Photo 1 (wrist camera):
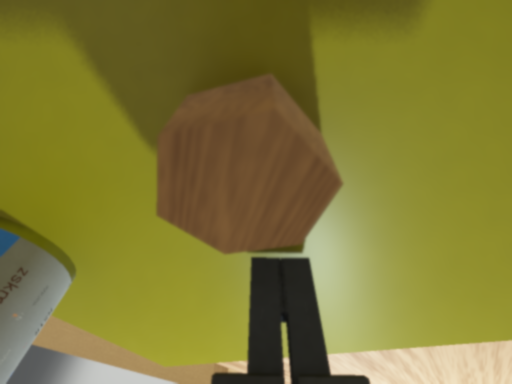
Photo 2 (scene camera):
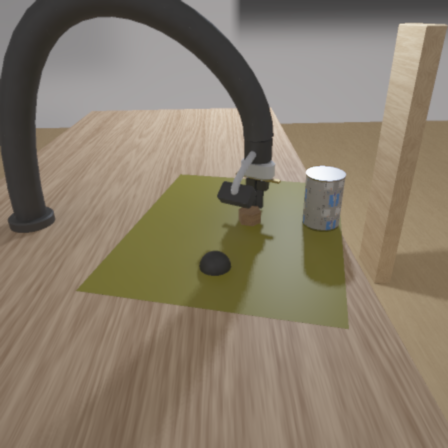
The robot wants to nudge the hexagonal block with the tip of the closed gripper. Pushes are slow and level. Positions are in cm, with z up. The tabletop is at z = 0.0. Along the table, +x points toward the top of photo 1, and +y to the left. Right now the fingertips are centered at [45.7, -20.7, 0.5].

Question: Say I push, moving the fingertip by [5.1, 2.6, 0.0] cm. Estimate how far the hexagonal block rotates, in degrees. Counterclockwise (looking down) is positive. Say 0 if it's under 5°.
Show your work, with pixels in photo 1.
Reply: The push goes from [279, 263] to [214, 180].
In photo 1, it goes mostly up.
The center of mass is at [245, 171]. Projected to the push's height, it's at [247, 157].
The push's line passes left of the center of mass.
Pushing up, left of the center of mass, turns it clockwise.
Answer: -19
